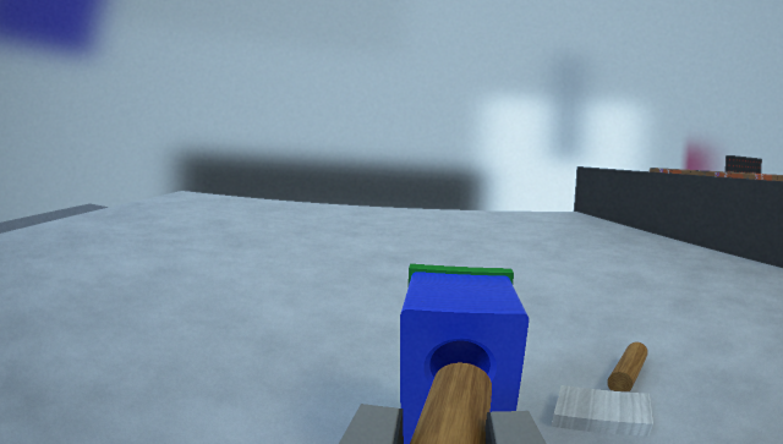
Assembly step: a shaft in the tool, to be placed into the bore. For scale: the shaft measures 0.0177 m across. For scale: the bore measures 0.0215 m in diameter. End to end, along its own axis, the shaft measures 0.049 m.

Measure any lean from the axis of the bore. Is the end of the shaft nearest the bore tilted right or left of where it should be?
right
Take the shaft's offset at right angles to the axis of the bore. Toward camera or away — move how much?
5.2 mm away from the camera.
